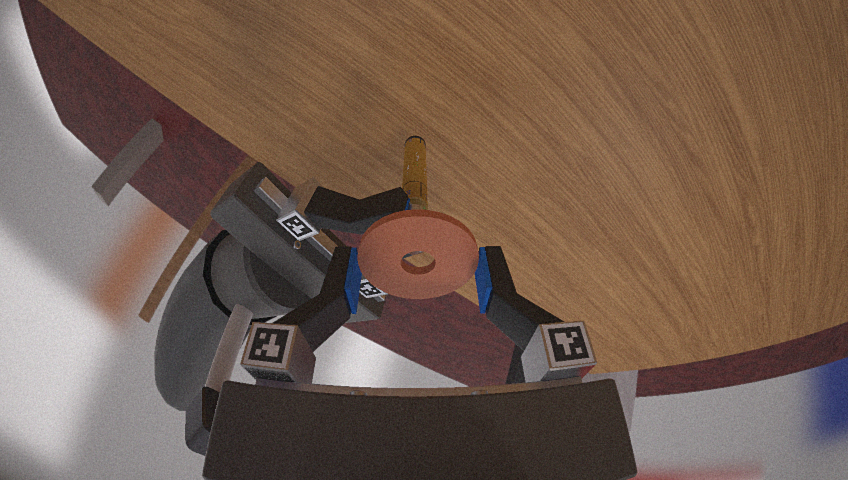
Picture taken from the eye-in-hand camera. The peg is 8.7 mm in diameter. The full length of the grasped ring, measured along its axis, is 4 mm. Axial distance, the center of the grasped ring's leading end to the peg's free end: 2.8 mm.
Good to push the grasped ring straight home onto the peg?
Yes. It's lined up and straight, so slide it straight on.
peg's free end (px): (413, 250)
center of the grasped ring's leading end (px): (418, 255)
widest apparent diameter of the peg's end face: 12 px
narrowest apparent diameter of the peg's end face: 8 px
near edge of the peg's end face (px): (413, 246)
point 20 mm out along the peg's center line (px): (413, 289)
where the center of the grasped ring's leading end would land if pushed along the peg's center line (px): (418, 250)
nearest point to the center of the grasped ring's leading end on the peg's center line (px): (413, 255)
